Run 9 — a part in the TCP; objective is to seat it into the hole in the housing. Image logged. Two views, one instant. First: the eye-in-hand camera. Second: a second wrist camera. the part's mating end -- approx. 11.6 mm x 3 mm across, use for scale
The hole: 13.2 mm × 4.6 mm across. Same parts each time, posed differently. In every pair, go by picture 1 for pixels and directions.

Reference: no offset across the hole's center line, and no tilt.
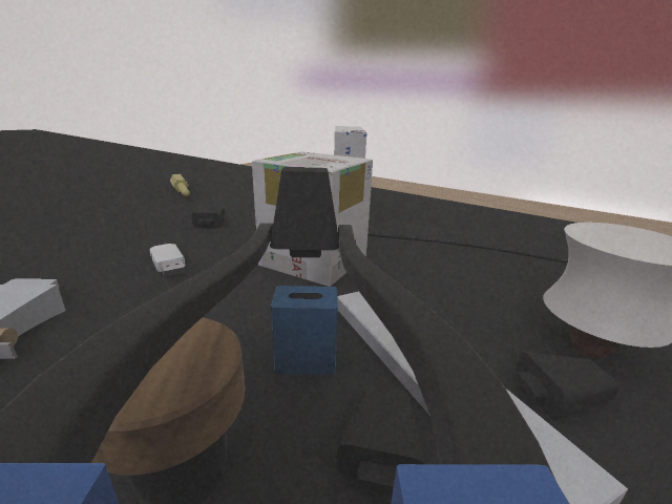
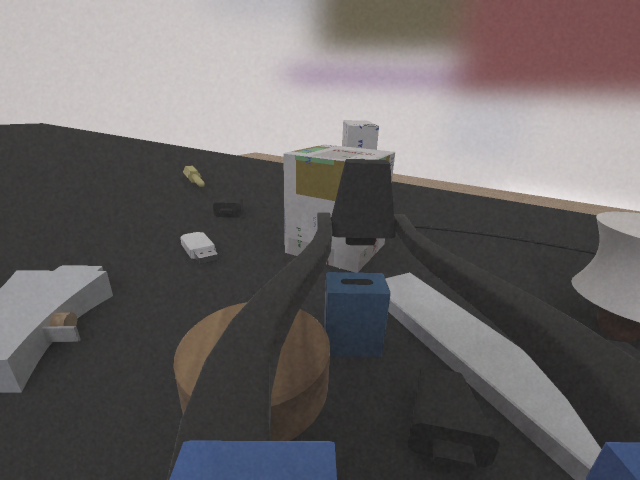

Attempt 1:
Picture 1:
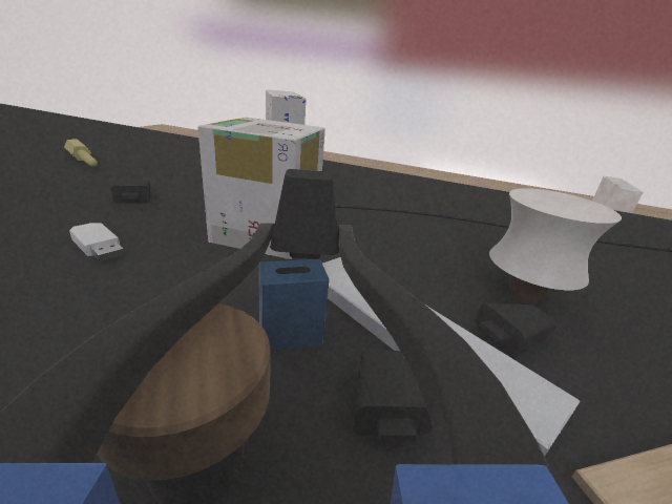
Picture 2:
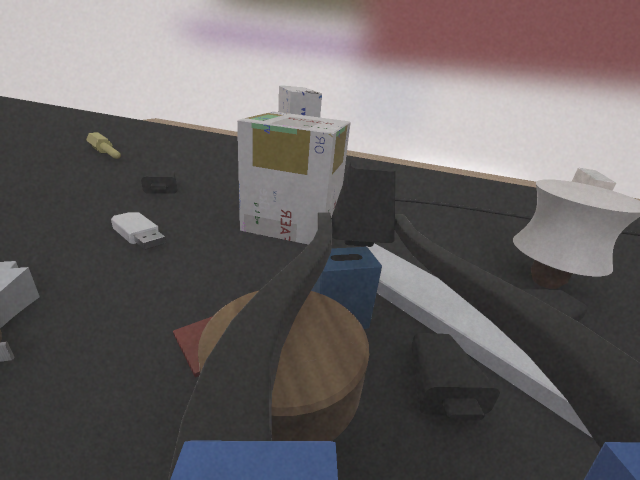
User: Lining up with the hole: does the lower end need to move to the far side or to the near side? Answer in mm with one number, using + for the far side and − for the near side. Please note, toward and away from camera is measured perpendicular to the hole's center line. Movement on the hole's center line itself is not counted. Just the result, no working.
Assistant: -0.2

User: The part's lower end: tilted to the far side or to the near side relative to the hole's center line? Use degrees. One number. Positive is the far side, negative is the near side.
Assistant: 4

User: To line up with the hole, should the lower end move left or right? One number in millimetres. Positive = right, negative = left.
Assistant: -4.1
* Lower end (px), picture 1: x=304, y=256

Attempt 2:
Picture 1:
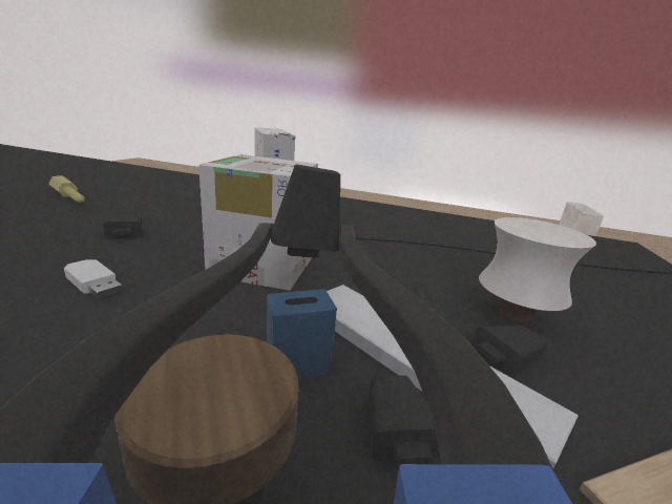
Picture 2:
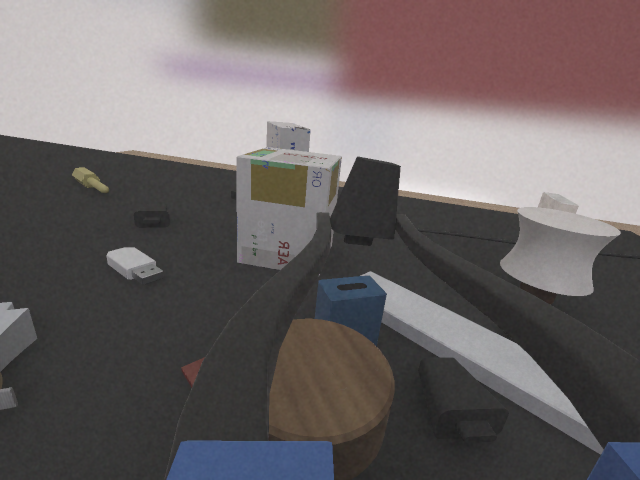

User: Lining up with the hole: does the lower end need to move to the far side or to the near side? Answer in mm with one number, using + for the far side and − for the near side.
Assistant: 1.6

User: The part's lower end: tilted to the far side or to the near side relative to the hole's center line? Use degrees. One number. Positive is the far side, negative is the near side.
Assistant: -1

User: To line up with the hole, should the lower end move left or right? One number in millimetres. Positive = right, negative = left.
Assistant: 0.7
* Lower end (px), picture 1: x=302, y=255
